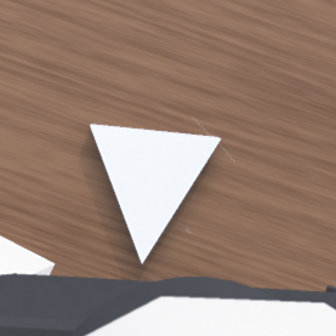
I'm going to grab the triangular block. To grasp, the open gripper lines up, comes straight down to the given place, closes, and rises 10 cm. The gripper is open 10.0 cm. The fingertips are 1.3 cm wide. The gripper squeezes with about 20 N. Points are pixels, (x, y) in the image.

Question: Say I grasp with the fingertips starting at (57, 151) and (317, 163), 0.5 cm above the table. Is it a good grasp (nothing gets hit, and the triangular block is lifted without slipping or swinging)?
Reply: Yes.
